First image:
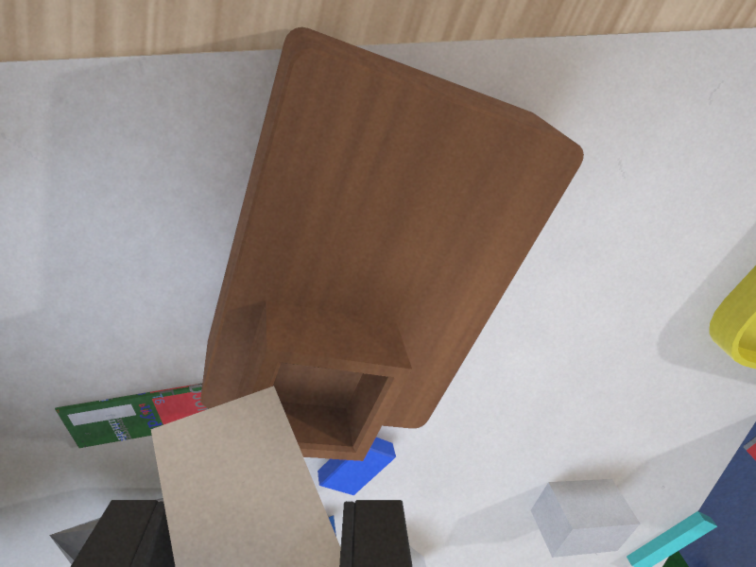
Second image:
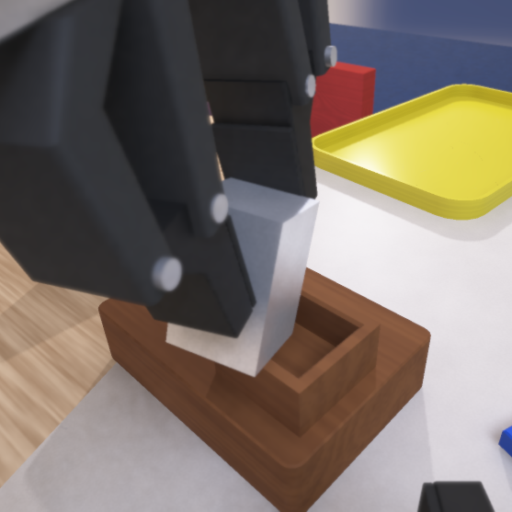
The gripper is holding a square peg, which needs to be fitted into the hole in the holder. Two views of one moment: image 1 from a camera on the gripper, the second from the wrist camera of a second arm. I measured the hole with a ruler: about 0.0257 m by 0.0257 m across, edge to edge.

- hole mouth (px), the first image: (320, 411)
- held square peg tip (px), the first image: (224, 440)
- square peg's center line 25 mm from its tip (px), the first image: (259, 558)
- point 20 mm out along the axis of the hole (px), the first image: (330, 487)
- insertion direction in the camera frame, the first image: [-0.19, -0.56, 0.80]
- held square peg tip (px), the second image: (232, 337)
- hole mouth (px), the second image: (295, 327)
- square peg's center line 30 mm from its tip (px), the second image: (251, 223)
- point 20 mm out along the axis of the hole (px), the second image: (294, 269)
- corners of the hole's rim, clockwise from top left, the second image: (230, 329), (293, 287), (359, 324), (298, 375)
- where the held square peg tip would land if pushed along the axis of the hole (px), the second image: (236, 368)
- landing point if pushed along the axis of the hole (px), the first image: (227, 400)
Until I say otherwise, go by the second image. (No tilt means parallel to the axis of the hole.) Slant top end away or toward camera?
toward
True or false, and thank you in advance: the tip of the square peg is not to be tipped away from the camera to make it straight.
False
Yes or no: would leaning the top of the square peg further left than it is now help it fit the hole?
yes
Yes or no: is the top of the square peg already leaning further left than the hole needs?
no
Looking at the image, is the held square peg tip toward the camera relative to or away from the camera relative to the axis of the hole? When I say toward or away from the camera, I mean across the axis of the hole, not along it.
toward
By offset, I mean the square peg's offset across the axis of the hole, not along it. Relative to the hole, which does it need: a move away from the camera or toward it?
away
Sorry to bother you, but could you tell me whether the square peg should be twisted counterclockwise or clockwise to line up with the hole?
Clockwise
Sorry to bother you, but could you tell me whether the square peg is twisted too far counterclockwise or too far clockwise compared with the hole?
Counterclockwise
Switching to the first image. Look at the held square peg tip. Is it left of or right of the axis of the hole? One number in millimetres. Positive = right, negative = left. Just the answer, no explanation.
-20.8
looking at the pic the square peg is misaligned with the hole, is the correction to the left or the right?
to the right
